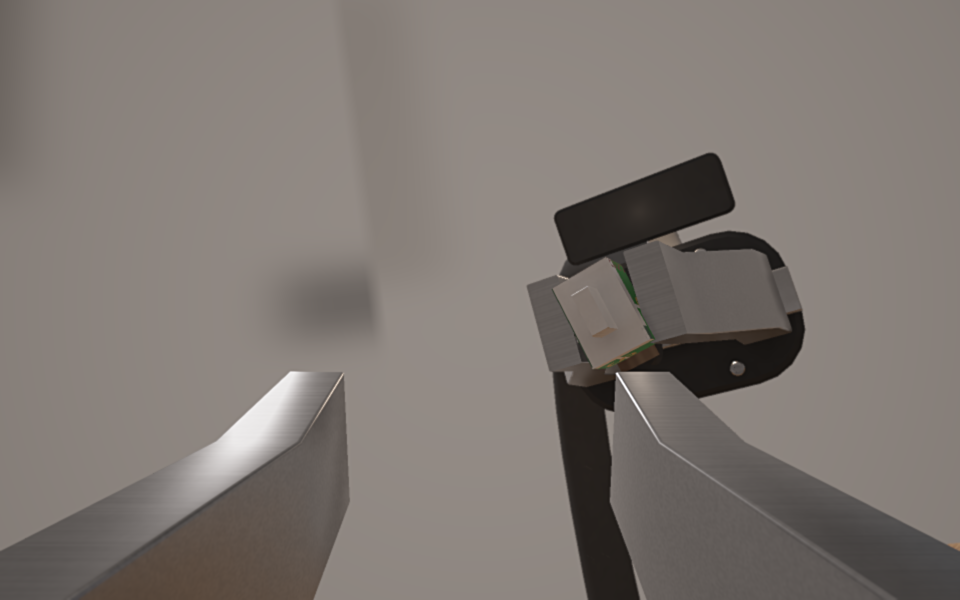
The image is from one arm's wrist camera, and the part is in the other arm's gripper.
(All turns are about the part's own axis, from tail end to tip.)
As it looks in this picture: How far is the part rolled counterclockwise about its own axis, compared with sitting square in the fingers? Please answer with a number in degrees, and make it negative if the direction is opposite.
11.8
